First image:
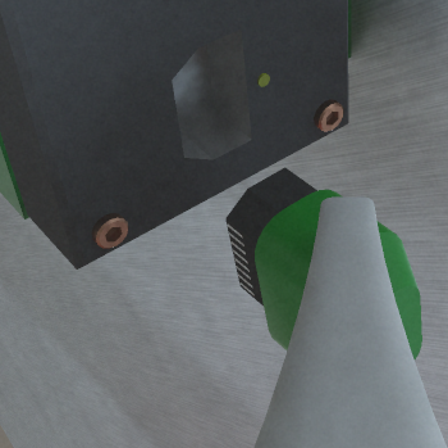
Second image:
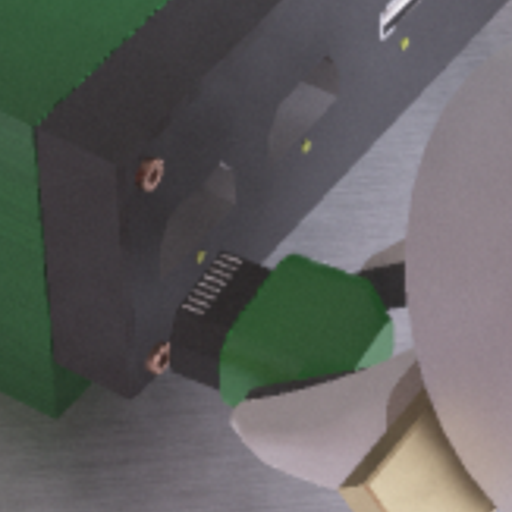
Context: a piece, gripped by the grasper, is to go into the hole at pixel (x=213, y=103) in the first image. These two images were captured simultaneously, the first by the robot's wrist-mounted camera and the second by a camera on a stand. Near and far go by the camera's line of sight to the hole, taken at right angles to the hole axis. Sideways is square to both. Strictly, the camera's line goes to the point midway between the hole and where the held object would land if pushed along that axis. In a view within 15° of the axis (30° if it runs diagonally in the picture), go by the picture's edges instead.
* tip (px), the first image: (262, 234)
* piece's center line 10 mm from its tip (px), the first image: (305, 268)
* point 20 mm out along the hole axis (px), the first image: (302, 177)
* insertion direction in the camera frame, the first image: [-0.66, -0.55, 0.50]
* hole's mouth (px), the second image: (197, 215)
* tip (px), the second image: (200, 303)
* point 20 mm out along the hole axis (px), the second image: (307, 267)
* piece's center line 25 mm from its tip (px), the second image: (350, 362)
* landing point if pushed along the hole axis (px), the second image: (135, 272)
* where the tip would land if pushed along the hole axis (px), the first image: (215, 191)

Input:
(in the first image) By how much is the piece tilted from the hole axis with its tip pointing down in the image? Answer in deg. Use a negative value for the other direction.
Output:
3

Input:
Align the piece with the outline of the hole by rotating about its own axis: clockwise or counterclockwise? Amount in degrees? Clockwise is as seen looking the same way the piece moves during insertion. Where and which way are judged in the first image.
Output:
clockwise, 1°

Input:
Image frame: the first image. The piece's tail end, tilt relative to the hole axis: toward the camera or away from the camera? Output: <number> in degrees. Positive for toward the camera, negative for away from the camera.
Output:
5

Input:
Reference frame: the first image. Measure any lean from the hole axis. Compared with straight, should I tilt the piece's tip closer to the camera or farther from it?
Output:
Closer to the camera.

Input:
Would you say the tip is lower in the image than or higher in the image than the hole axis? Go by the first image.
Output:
lower

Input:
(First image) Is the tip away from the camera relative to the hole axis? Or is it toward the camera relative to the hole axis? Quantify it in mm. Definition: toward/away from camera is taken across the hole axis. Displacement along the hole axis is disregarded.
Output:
away, 13 mm

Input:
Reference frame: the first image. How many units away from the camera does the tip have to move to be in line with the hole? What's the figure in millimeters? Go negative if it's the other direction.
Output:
-13

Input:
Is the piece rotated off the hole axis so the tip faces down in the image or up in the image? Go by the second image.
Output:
down

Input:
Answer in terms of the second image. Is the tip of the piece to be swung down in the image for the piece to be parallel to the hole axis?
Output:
no
